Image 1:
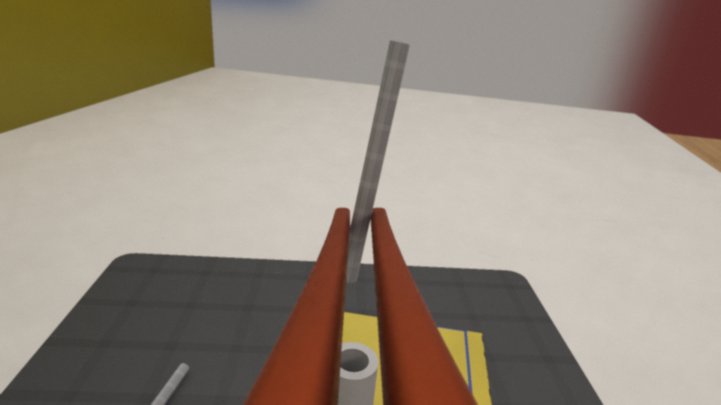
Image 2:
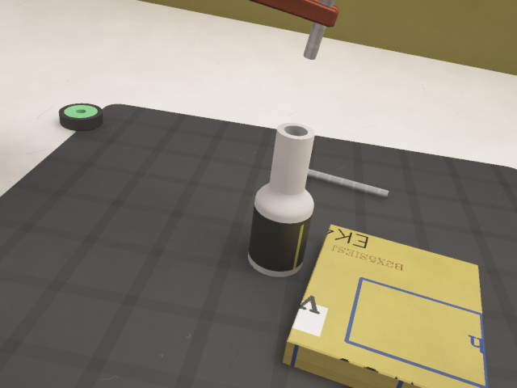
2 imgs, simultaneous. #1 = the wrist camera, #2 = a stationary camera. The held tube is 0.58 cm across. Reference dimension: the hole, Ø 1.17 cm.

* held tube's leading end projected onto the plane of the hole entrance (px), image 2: (297, 127)
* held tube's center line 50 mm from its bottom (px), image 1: (380, 130)
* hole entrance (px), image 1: (353, 360)

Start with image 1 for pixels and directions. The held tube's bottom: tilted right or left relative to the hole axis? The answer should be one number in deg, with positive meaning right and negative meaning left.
-7
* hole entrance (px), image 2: (295, 130)
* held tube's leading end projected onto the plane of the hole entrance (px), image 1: (342, 358)
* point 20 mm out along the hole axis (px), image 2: (302, 91)
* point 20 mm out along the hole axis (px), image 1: (356, 316)

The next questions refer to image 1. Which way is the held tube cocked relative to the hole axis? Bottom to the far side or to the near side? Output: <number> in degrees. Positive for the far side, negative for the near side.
-9
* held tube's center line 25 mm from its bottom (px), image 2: (326, 1)
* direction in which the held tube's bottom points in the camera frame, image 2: [-0.21, 0.74, 0.64]
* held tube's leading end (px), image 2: (309, 56)
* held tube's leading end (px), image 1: (348, 278)
